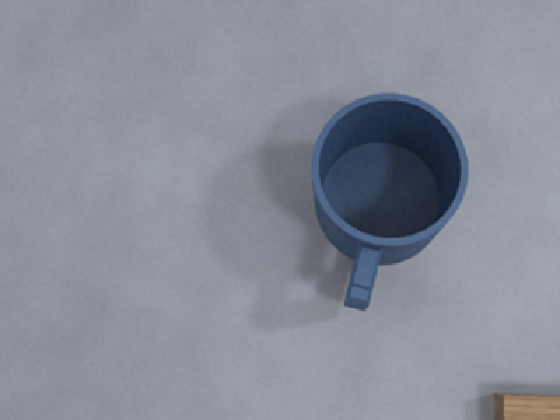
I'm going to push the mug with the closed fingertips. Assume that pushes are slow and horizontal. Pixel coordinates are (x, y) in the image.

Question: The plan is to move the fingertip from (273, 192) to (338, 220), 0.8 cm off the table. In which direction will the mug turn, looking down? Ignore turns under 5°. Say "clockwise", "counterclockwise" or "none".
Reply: counterclockwise
